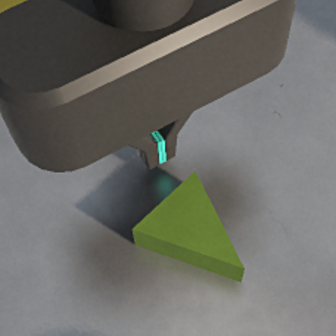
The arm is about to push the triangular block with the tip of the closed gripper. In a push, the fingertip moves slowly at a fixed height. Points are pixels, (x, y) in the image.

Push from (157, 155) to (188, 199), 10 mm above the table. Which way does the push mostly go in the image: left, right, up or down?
down

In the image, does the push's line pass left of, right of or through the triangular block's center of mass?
Right of it

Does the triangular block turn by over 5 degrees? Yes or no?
Yes
